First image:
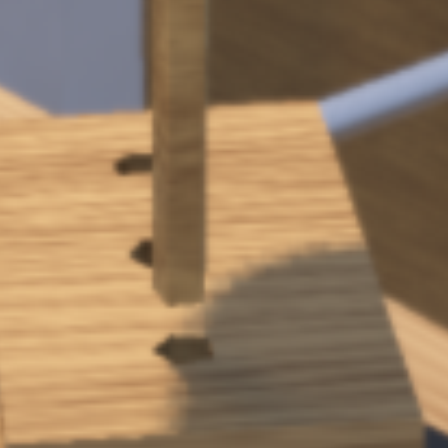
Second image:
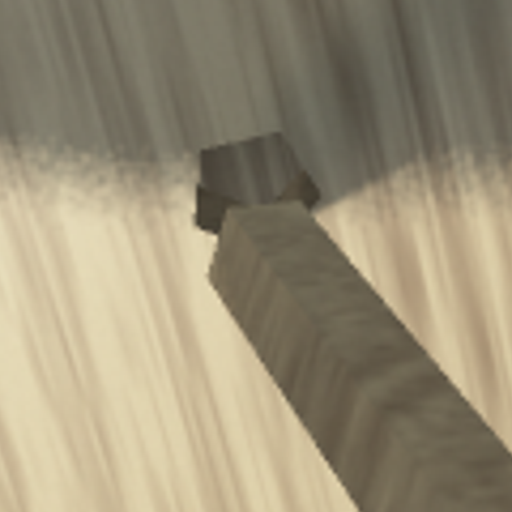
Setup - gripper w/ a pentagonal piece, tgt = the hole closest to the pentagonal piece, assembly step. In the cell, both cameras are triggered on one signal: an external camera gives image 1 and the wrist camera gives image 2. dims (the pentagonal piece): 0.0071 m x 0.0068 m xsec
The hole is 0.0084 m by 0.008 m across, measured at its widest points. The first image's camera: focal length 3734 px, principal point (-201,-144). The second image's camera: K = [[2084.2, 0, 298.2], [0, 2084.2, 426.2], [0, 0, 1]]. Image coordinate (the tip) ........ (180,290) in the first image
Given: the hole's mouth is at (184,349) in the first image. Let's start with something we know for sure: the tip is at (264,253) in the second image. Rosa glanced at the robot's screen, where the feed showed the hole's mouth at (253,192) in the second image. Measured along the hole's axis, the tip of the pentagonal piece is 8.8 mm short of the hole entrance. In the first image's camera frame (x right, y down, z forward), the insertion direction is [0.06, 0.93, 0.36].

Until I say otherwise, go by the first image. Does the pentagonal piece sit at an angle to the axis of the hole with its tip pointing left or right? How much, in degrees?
1.5° left
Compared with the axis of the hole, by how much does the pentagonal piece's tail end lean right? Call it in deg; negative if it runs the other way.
1.5
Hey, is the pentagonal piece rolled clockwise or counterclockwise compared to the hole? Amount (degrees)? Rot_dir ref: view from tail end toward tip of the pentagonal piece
12.9° clockwise
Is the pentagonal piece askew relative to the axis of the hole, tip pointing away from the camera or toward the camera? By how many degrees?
12.5° away
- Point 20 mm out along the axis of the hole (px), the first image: (180,211)
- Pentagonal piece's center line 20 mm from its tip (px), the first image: (180,168)
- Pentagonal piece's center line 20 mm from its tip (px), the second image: (364,387)
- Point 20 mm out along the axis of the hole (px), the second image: (268,332)
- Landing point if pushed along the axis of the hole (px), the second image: (258,196)
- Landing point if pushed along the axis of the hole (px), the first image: (182,350)
